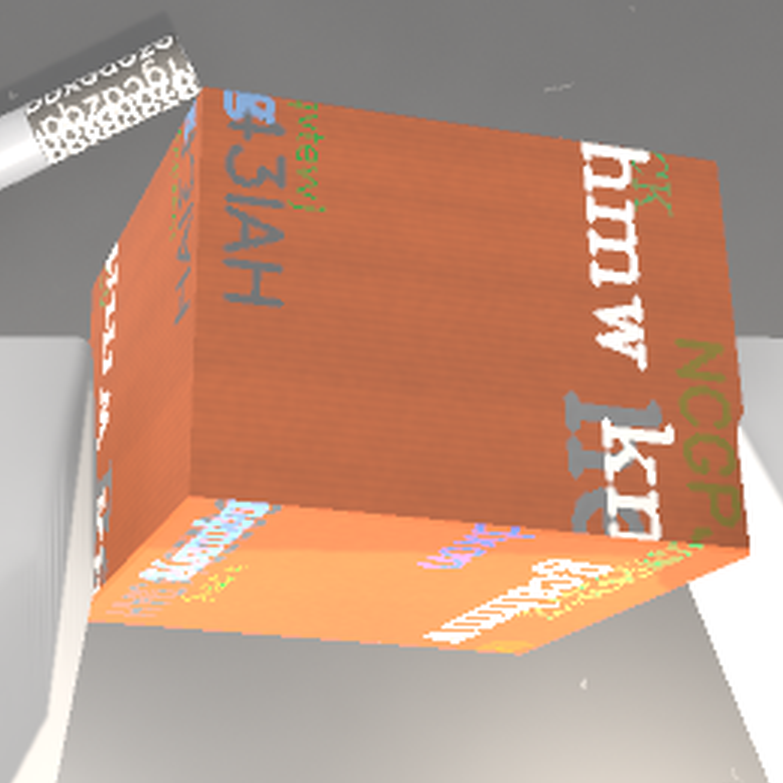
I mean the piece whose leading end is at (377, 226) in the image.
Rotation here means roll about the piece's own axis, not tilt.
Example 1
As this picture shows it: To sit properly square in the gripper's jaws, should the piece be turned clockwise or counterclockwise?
counterclockwise
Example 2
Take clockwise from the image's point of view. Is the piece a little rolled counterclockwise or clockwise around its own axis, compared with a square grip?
clockwise
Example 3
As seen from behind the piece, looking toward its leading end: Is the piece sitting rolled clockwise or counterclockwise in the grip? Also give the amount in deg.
clockwise, 17 degrees
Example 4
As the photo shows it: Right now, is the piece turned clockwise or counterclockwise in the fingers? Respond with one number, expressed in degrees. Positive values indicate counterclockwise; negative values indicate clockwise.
-17
